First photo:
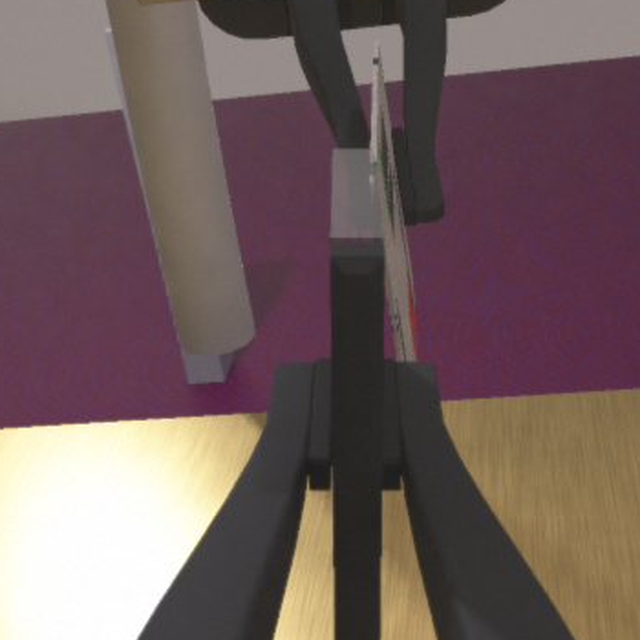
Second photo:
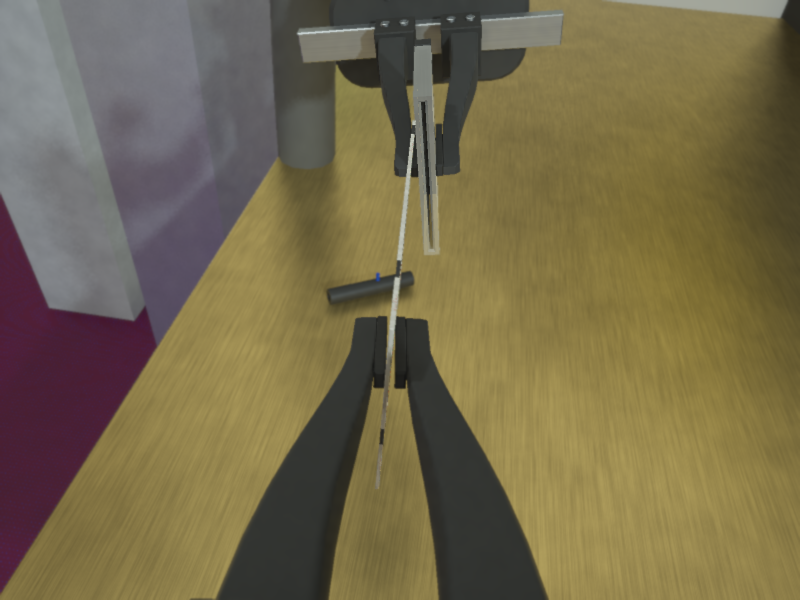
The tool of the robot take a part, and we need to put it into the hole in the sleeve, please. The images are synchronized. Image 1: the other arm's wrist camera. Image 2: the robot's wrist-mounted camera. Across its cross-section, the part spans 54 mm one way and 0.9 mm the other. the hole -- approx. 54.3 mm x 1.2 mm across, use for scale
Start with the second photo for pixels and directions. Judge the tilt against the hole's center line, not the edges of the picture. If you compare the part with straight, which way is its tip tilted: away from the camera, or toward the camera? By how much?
Away from the camera, 3 degrees

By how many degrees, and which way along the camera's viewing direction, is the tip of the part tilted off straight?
3° away from the camera

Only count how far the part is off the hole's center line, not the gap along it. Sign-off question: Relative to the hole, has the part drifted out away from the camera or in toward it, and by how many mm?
Out away from the camera, 3.4 mm

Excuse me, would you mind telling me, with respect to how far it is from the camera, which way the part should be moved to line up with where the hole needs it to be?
Nearer the camera

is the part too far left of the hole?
yes

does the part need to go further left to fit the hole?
no

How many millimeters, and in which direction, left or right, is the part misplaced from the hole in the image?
6.6 mm, left

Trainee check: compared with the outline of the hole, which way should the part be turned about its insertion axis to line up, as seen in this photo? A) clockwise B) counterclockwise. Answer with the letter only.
B

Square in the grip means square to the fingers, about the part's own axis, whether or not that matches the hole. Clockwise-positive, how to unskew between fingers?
-3°

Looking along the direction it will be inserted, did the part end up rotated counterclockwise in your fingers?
No

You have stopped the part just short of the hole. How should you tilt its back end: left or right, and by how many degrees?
Right, 2°

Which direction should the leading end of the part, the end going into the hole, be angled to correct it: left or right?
left
